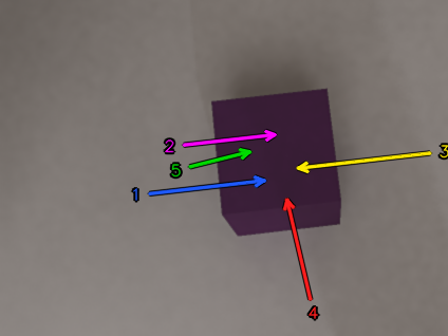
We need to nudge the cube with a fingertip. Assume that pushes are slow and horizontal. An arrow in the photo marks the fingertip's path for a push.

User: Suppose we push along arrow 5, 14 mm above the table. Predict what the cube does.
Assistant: It slides, and turns clockwise by about 25° (seen from above).

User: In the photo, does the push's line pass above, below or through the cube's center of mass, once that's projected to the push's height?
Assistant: Above it

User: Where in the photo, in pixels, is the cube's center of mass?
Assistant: [279, 166]

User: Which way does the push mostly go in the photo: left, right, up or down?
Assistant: right

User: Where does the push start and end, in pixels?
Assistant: From [190, 166] to [249, 151]
